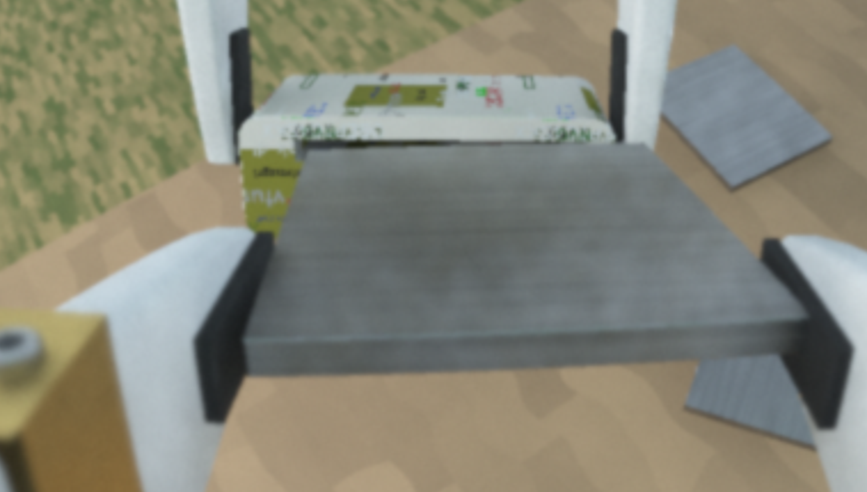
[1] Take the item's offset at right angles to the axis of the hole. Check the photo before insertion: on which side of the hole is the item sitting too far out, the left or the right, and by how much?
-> The right, 8.0 mm
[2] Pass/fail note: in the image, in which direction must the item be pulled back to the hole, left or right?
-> Left
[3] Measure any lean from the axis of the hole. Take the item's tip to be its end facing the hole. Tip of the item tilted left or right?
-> Left
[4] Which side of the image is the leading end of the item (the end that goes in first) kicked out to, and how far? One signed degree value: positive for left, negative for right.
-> 5°
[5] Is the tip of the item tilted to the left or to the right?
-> The tip is tilted to the left.
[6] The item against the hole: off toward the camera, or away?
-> toward the camera
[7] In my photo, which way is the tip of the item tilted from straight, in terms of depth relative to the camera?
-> Away from the camera
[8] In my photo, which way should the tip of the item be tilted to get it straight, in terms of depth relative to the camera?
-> Toward the camera
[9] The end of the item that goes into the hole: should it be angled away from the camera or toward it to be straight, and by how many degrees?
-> Toward the camera, 3°
